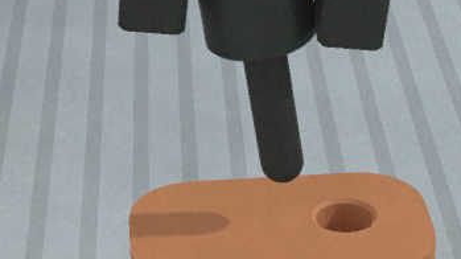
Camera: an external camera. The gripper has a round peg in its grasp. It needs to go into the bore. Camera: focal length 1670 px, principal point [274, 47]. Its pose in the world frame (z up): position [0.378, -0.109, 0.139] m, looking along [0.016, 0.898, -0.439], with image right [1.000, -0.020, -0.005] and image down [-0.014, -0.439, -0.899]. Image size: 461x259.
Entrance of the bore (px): [344, 214]
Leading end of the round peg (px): [284, 179]
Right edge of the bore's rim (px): [373, 215]
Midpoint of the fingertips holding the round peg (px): [249, 23]
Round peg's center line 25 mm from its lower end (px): [258, 13]
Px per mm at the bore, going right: 7.2
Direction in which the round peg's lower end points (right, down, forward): [0.14, 0.89, 0.42]
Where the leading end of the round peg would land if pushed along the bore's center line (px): [285, 219]
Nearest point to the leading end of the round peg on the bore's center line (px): [345, 175]
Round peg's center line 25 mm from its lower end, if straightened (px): [284, 12]

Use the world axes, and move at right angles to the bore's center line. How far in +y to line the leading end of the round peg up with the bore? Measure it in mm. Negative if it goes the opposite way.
1.0

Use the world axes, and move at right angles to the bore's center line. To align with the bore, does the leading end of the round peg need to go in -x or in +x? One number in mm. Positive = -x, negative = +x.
-8.2

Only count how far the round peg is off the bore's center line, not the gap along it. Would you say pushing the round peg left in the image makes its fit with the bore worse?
Yes

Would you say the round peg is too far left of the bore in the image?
Yes

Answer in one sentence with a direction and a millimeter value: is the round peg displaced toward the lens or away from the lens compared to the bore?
It is displaced 1.4 mm toward the lens.

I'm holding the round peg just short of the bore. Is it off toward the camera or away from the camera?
It's off toward the camera.

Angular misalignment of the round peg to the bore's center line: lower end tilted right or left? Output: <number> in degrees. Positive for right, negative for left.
7.9

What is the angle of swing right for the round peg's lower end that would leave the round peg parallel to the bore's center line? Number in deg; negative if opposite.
-7.9

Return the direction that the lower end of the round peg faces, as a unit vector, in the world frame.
[0.14, -0.01, -0.99]

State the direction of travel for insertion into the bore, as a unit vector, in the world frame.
[0.00, 0.00, -1.00]
